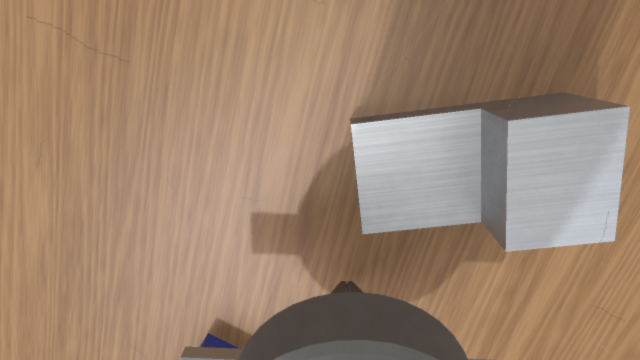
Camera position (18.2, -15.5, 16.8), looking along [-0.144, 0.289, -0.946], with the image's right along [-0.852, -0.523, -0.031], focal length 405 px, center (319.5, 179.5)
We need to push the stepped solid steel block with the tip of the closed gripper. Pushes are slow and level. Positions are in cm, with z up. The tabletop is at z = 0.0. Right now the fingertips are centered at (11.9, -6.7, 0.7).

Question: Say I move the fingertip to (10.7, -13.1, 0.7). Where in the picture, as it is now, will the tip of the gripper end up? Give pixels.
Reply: (453, 192)

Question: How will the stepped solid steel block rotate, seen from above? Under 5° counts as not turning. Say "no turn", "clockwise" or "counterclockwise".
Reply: clockwise
